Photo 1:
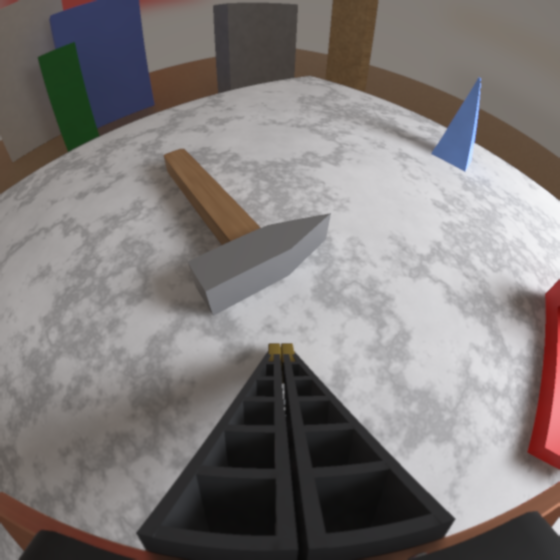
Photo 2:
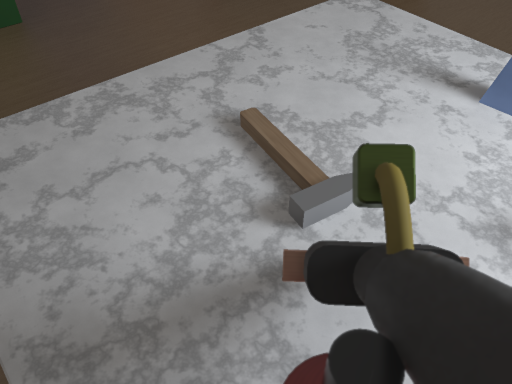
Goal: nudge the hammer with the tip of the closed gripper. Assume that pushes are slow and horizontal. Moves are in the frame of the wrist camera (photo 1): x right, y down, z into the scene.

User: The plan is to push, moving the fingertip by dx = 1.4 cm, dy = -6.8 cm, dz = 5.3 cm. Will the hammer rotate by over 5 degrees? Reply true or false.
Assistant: true

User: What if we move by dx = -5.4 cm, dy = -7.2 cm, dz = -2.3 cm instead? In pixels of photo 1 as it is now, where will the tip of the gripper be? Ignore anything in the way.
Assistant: (167, 211)

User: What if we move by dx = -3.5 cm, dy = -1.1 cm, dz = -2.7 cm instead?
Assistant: (202, 341)
